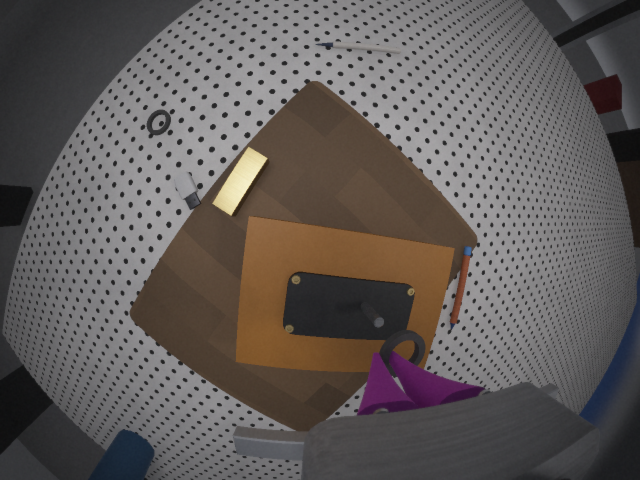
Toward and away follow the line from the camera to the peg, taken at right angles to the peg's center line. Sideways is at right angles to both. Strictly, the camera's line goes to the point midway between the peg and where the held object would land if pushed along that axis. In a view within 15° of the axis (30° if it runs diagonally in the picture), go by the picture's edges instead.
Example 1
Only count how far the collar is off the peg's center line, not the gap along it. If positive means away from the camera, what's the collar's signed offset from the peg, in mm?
+2 mm
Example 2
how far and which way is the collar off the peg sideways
2 mm left
